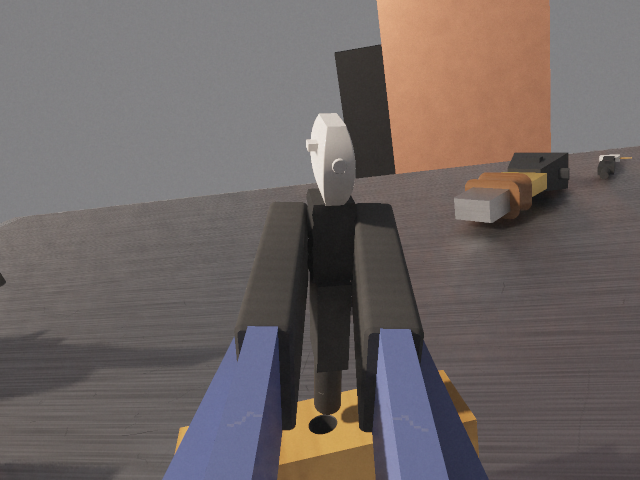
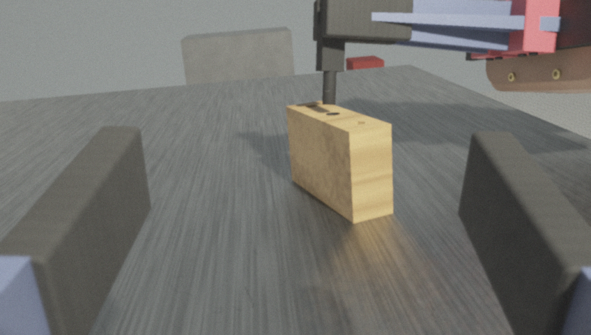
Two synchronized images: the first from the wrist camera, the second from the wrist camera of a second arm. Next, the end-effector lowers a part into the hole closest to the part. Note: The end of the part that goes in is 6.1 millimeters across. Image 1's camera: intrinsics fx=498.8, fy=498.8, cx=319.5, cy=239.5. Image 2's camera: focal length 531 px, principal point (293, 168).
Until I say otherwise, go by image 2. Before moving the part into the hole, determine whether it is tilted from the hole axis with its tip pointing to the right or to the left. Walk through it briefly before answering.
Tip at (328, 104)
20 mm back along its center line: (330, 60)
If it were straight, that would be at (326, 60)
The difference has a component of 4.0 px to the right
At about 2.22 px/mm, that's 4.0 / 2.22 = 1.8 mm
Its rear end leans asin(1.8 / 20) = 5° that way, so its tip points to the left
=> left
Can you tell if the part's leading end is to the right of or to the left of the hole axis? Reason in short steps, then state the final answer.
Tip at (328, 104), hole at (332, 113)
Gap along the axis ≈ 4.1 mm
Pushed straight in, it lands at (329, 113)
Its miss has a component of 3.5 px to the left
Scale that way ≈ 2.17 px/mm
Offset = 3.5 / 2.17 = 1.6 mm
=> left
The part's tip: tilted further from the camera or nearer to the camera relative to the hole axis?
nearer
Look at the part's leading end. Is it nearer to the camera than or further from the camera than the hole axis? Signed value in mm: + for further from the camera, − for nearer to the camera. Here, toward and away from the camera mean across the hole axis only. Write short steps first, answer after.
Image 2: tip at (328, 104), hole at (332, 113)
Image 1: tip at (327, 405), hole at (322, 424)
Let g be the gap along the axis, d the offset away from image 2's camera, and s the offset to the right in image 2
s ≈ -1.6 mm
In image 2 it looks 4.3 mm out along the axis: 0.98 g + 0.22 d = 4.3
In image 1 it looks 1.8 mm across the axis (right is positive): 0.9 d - 0.43 s = 1.8
Solving: g = 4.1 mm, d = 1.2 mm
=> +1.2
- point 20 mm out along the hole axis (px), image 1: (308, 348)
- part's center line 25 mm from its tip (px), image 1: (328, 315)
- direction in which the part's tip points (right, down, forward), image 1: [0.00, 0.89, 0.46]
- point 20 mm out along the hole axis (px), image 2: (330, 70)
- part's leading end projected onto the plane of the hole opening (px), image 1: (330, 419)
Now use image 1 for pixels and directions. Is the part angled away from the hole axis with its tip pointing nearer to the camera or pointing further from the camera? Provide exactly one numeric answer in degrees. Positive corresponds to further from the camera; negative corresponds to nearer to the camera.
+10
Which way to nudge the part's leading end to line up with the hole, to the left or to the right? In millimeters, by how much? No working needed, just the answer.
left, 1.8 mm
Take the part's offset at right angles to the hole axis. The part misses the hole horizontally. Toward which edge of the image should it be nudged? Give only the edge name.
left
